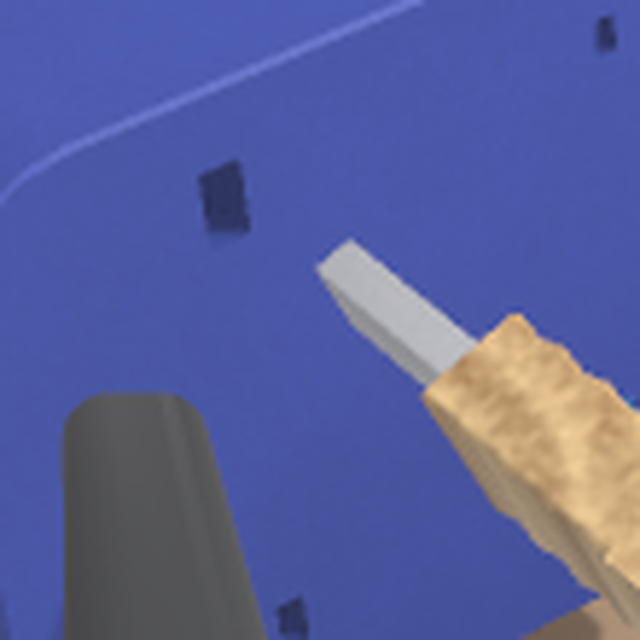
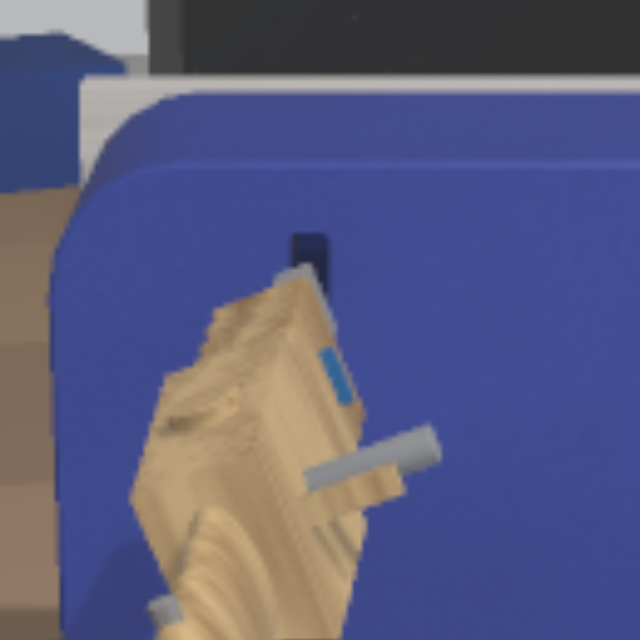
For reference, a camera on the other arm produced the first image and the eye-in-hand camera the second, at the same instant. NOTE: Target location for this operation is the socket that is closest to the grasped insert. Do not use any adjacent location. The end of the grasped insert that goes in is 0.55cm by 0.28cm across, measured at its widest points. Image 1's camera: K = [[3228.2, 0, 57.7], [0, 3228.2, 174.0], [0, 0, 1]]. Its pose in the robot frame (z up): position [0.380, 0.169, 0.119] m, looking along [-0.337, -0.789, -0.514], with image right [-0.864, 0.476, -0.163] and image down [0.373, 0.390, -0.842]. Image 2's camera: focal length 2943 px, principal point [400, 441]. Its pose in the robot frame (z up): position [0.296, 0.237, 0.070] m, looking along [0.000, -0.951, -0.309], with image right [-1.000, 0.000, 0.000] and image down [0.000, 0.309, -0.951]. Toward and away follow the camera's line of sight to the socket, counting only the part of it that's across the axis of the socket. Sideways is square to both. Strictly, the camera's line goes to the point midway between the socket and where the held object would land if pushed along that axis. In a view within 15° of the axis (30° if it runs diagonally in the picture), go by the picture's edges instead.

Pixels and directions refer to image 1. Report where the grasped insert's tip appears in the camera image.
[351, 282]
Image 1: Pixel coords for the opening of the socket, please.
[225, 205]
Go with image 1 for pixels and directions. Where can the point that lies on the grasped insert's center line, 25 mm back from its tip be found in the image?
[596, 486]
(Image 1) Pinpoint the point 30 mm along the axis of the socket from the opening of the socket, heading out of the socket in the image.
[506, 421]
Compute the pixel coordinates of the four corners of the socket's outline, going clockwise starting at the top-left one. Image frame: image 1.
[198, 175], [239, 157], [251, 233], [210, 252]
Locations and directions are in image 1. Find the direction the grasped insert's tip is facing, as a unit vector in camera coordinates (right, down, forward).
[-0.44, -0.40, 0.80]
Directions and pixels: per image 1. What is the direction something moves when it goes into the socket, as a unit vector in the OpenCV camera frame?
[-0.48, -0.39, 0.79]
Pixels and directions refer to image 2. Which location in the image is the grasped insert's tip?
[306, 301]
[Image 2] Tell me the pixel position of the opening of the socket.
[309, 269]
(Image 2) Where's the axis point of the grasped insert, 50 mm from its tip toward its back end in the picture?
[245, 532]
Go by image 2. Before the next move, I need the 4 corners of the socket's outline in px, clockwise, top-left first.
[289, 233], [328, 233], [329, 304], [290, 304]
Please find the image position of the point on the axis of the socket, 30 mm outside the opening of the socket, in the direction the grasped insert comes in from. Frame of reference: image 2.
[296, 381]
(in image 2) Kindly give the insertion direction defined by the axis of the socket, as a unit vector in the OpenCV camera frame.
[0.00, -0.31, 0.95]
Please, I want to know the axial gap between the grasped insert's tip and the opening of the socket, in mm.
14.4 mm
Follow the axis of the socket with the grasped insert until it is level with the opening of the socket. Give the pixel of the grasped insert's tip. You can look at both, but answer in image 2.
[311, 252]
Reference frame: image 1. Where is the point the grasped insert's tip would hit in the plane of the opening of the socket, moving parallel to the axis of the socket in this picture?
[224, 185]
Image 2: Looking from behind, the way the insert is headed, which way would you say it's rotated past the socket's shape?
Counterclockwise.
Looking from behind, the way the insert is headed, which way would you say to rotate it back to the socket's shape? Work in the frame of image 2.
Clockwise.
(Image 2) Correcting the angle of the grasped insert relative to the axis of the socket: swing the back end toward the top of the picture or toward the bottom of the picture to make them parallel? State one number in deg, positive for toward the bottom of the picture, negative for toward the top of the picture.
0
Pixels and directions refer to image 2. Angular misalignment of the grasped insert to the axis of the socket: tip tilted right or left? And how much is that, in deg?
Right, 2°
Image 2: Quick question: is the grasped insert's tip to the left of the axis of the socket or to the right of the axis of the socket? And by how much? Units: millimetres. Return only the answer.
Right, 0.2 mm
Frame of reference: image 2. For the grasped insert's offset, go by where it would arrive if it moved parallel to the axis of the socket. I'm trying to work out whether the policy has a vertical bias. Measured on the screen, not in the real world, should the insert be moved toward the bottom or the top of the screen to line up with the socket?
Bottom
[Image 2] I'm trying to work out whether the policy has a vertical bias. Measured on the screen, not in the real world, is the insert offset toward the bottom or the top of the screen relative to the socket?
Top
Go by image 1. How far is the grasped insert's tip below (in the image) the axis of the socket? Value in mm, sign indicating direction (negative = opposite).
-0.9
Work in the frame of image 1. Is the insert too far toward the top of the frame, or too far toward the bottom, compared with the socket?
Too far toward the top
